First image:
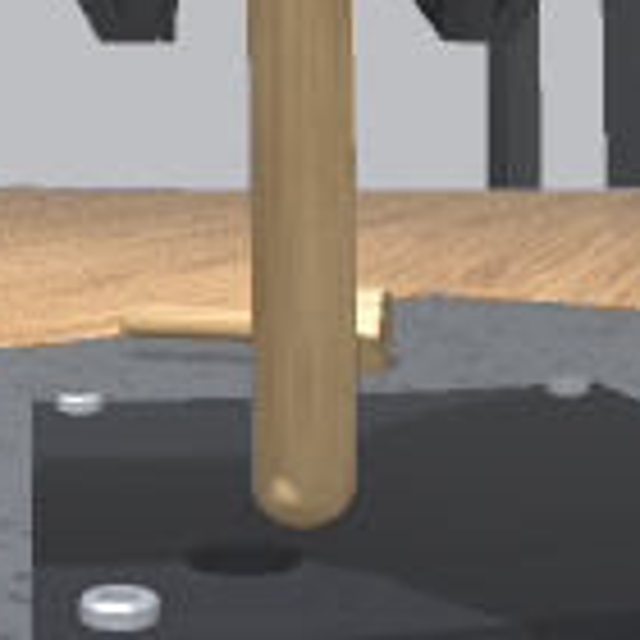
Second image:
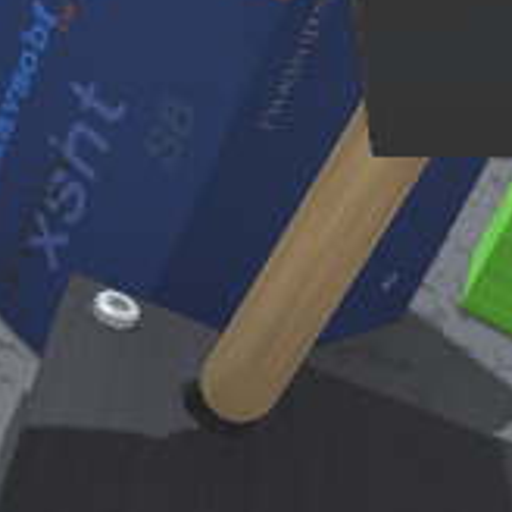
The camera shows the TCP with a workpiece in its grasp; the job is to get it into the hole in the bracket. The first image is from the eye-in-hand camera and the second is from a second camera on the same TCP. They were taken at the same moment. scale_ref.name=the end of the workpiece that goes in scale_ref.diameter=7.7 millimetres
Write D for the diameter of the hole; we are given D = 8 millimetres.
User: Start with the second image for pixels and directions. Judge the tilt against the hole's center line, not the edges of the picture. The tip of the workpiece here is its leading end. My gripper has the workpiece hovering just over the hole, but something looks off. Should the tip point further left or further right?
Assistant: Further right.
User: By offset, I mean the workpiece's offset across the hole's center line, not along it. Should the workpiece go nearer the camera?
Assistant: No
